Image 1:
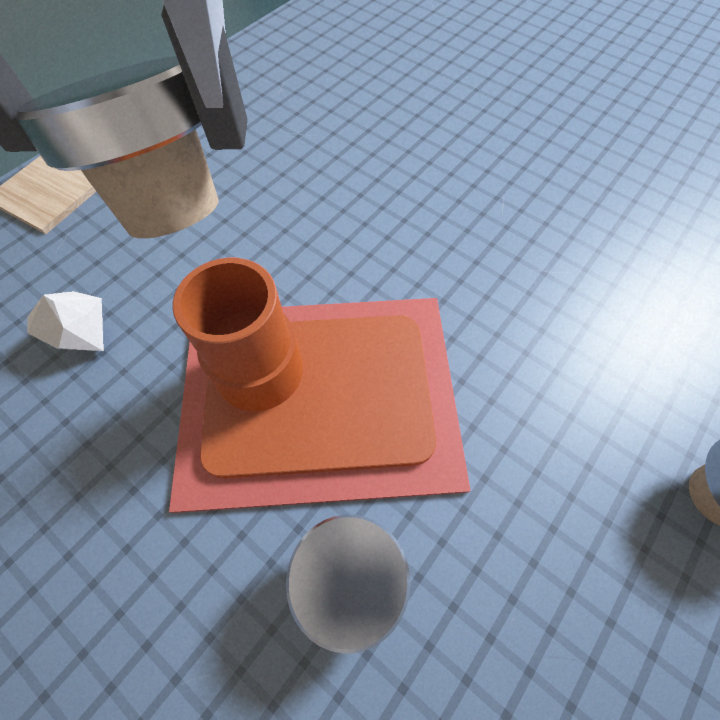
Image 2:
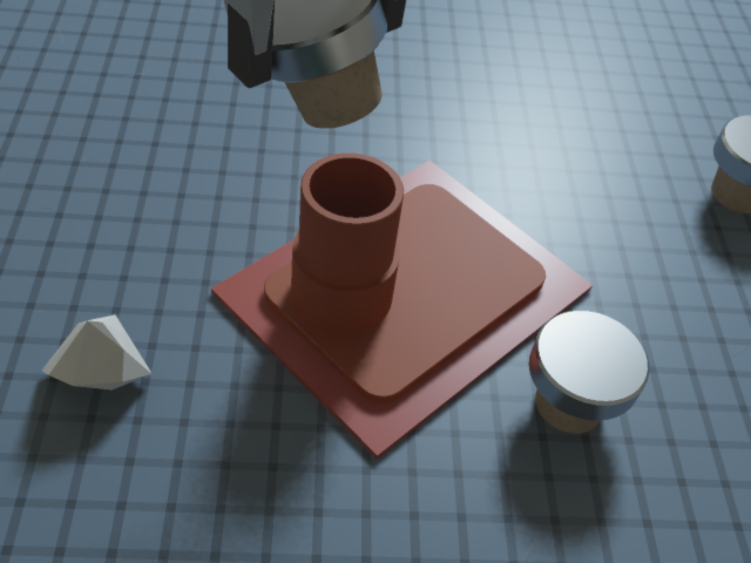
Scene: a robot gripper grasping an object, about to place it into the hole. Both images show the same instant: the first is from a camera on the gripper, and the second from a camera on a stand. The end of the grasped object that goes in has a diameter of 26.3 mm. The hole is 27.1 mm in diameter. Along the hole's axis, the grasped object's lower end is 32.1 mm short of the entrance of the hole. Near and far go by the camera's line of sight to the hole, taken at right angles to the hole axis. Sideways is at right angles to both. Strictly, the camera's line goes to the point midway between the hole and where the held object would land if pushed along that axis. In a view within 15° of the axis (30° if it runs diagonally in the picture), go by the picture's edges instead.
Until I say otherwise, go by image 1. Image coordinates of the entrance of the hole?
(224, 297)

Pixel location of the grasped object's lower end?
(173, 214)

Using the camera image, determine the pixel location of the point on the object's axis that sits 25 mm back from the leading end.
(116, 104)

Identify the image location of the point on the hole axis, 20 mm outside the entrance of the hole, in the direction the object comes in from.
(204, 255)

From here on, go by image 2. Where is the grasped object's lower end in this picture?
(342, 104)

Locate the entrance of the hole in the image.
(352, 186)

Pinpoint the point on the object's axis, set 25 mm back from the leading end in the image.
(314, 24)

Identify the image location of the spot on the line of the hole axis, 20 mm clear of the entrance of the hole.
(357, 137)

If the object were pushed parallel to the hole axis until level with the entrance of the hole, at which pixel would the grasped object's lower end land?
(335, 186)

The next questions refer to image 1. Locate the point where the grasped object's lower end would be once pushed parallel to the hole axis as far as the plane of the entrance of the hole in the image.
(212, 289)

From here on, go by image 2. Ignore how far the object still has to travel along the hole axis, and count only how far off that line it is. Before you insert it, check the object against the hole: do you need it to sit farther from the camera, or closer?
Farther

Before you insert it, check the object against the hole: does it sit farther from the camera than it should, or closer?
Closer

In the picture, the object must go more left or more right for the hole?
More right

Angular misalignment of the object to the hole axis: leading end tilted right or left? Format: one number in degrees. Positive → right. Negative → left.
21

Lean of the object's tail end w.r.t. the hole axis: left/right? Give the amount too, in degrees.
left, 21°

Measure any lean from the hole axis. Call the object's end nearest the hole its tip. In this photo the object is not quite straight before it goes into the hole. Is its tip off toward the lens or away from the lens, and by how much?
Toward the lens, 7°

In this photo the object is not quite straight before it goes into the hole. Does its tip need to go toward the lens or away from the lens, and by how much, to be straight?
Away from the lens, 7°

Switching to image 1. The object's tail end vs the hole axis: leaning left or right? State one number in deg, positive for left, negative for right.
1

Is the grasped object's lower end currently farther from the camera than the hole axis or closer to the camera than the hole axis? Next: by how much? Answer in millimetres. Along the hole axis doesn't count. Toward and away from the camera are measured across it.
farther, 4.7 mm

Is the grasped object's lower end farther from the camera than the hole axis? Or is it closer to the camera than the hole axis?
farther
